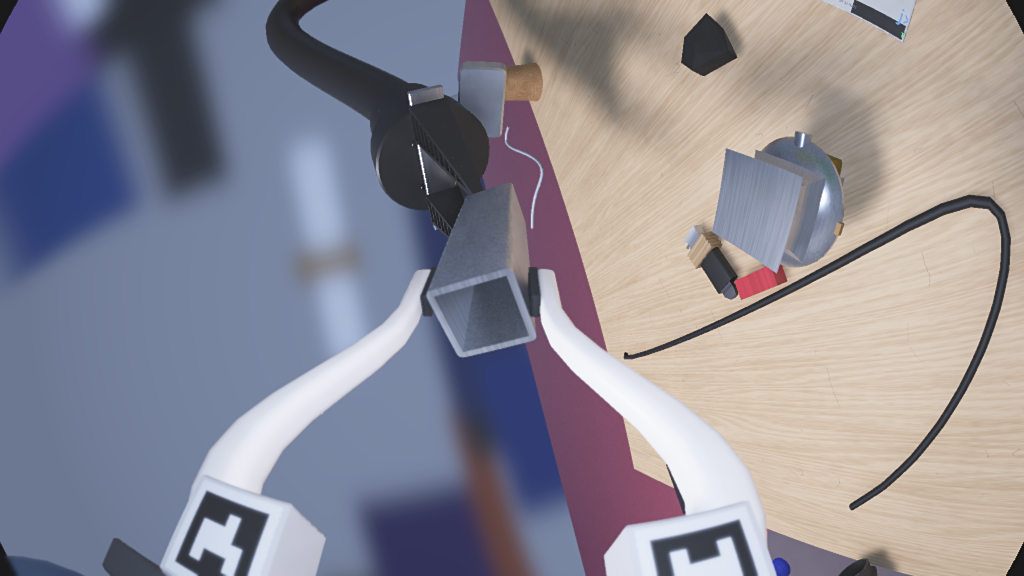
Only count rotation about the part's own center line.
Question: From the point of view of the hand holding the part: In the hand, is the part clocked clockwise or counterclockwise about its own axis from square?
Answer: Counterclockwise

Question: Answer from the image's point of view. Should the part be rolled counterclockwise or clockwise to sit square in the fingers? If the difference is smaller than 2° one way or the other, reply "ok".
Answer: Clockwise

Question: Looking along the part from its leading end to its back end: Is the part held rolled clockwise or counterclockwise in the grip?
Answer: Clockwise

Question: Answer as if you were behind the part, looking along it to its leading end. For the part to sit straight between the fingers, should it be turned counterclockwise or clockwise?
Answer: Clockwise
